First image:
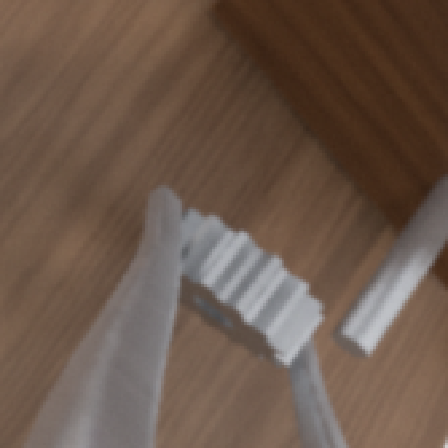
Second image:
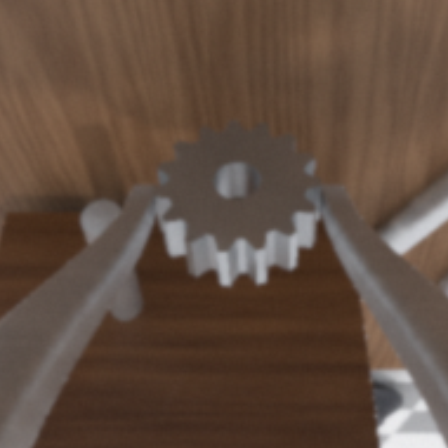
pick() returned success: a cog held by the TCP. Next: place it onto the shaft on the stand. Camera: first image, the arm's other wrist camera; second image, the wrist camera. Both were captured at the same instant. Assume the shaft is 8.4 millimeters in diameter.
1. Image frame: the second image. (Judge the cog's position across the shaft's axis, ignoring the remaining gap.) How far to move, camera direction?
7.8 mm away from the camera.
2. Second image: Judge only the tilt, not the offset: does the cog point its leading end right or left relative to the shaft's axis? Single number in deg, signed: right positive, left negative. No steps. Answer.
1
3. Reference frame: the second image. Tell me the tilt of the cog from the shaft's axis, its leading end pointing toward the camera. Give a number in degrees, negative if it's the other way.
5
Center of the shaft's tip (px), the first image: (348, 345)
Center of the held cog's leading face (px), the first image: (249, 266)
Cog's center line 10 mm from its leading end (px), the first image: (216, 308)
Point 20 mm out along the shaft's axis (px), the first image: (293, 425)
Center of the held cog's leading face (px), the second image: (239, 214)
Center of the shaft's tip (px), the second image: (101, 216)
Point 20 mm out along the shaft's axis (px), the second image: (85, 160)
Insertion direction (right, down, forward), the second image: [0.00, 0.69, 0.73]
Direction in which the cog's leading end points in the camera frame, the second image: [0.04, 0.75, 0.66]
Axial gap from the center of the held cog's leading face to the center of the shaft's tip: 4.5 mm
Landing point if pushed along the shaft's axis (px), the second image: (239, 225)
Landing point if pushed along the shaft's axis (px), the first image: (263, 247)
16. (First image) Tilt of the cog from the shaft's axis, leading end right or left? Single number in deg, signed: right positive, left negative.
1
